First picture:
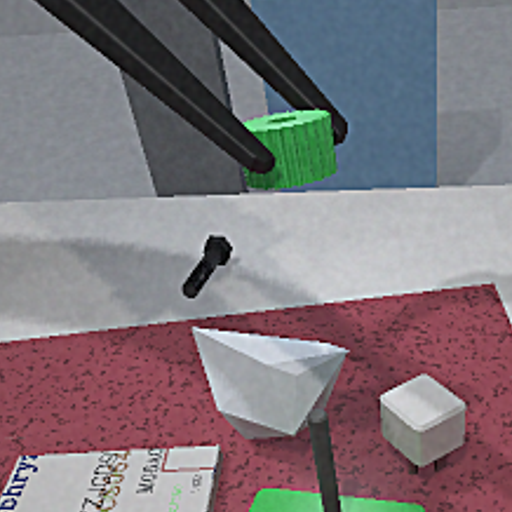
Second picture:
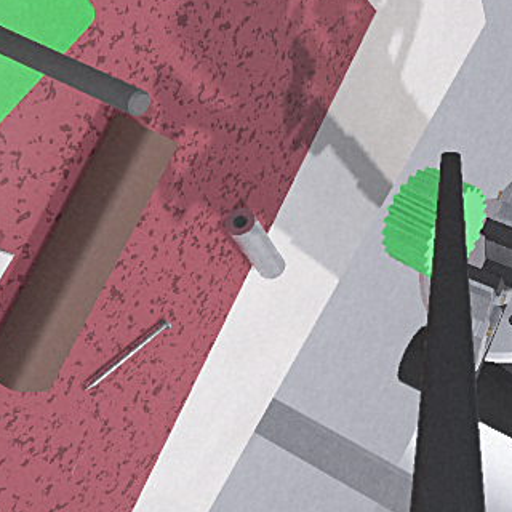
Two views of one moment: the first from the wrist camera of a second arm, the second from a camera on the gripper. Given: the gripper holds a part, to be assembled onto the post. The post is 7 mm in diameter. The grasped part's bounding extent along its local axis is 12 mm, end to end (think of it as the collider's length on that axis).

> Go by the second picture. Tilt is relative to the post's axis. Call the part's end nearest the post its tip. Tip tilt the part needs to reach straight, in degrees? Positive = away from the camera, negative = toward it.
-11°
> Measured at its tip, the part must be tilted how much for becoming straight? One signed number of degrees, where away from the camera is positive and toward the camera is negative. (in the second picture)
-11°
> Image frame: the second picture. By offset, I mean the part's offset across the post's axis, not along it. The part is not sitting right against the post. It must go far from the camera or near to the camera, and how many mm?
Near to the camera, by 3 mm.
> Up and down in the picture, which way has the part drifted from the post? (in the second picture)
Up
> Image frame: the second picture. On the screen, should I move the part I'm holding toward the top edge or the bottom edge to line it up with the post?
bottom
